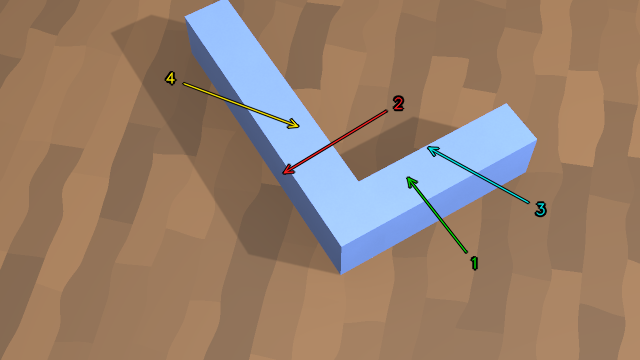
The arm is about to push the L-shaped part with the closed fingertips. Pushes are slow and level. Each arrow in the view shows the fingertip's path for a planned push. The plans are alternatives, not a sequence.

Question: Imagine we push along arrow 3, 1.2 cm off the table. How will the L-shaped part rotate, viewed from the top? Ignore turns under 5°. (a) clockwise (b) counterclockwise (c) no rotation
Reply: b

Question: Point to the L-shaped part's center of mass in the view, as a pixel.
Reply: (337, 145)

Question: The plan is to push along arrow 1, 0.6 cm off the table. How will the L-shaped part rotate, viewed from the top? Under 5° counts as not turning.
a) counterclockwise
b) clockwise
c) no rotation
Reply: a
